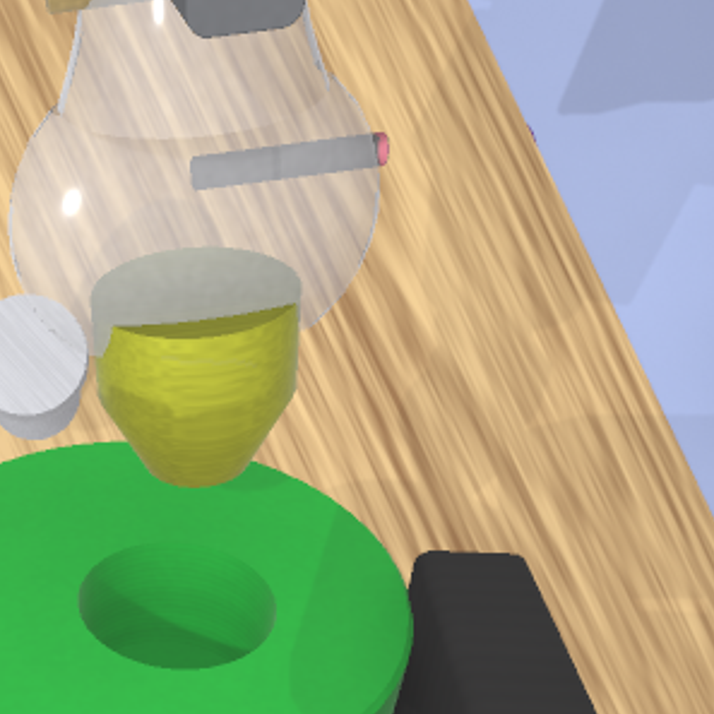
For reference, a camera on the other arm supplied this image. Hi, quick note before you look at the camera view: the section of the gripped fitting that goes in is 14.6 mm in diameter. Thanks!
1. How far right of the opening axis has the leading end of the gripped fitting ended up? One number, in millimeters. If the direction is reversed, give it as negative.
0.5
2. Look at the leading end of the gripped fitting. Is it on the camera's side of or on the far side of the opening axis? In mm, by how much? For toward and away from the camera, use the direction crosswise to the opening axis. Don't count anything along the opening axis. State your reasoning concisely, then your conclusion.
Tip at (197, 458), opening at (176, 601)
Gap along the axis ≈ 7.1 mm
Pushed straight in, it lands at (189, 532)
Its miss has a component of 70.2 px away from the camera
Scale that way ≈ 7.78 px/mm
Offset = 70.2 / 7.78 = 9.0 mm
Answer: Far side, 9.0 mm
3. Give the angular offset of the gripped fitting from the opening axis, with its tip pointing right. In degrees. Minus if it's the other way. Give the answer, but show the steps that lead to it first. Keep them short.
Tip at (197, 458)
30 mm back along its center line: (190, 34)
If it were straight, that would be at (241, 32)
The difference has a component of 50.2 px left
At about 16.73 px/mm, that's 50.2 / 16.73 = 3.0 mm
Its back end leans asin(3.0 / 30) = 6° that way, so its tip points right
Answer: 6
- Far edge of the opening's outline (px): (182, 542)
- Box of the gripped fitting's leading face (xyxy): [145, 431, 249, 487]
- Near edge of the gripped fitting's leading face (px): (194, 487)
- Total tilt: 6°
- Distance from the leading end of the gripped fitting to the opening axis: 9.0 mm
